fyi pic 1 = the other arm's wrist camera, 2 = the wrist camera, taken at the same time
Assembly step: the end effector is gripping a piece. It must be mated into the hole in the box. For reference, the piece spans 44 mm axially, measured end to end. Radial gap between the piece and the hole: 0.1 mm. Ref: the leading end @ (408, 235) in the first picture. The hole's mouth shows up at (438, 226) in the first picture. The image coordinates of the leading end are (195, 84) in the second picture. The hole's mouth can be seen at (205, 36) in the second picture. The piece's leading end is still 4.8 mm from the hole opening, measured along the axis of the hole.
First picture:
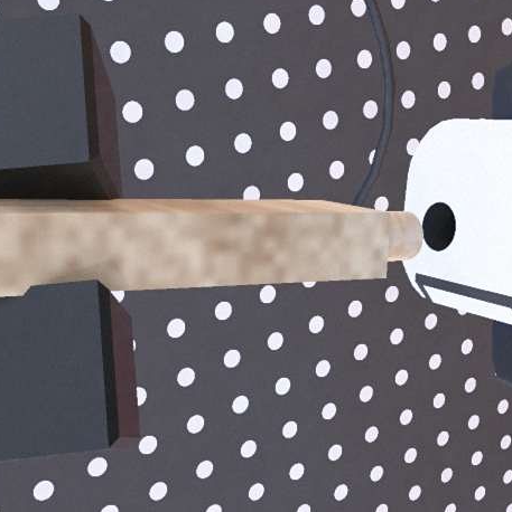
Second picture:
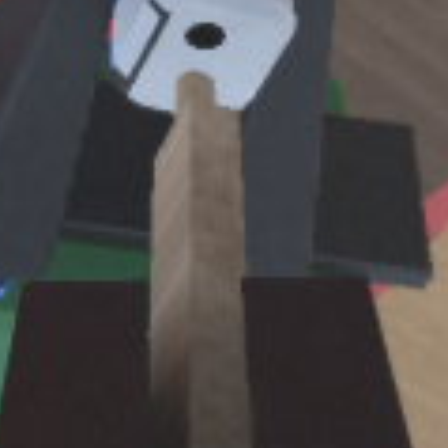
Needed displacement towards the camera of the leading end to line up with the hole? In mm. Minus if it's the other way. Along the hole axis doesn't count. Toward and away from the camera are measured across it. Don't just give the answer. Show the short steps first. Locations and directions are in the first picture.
The first picture: leading end at (408, 235), hole at (438, 226)
The second picture: leading end at (195, 84), hole at (205, 36)
Let g be the gap along the axis, d the offset away from the first picture's camera, and s the offset downward in the first picture
s ≈ 0.9 mm
In the first picture it looks 2.5 mm out along the axis: 0.73 g + 0.68 d - 0.01 s = 2.5
In the second picture it looks 4.6 mm out along the axis: 0.81 g - 0.56 d - 0.18 s = 4.6
Solving: g = 4.8 mm, d = -1.5 mm
Answer: -1.5
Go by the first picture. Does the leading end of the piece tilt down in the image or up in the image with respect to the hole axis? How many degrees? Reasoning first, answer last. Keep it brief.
Leading end at (408, 235)
30 mm back along its center line: (69, 242)
If it were straight, that would be at (78, 222)
The difference has a component of 20.2 px down in the image
At about 14.22 px/mm, that's 20.2 / 14.22 = 1.4 mm
Its back end leans asin(1.4 / 30) = 3° that way, so its leading end points up in the image
Answer: up, 3°
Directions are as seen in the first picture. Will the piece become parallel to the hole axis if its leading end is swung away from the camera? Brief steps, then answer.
If it were straight, the piece would be seen about 49° from end-on
It's seen about 53° from end-on
Its back end leans 53 - 49 = 4° away from the camera, so its leading end points towards the camera
Answer: yes
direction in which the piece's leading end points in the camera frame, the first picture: [0.87, -0.03, 0.49]
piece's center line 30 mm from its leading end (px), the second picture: (198, 405)
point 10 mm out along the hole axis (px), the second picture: (209, 123)
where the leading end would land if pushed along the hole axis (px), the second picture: (193, 43)
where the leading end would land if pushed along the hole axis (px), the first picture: (449, 237)
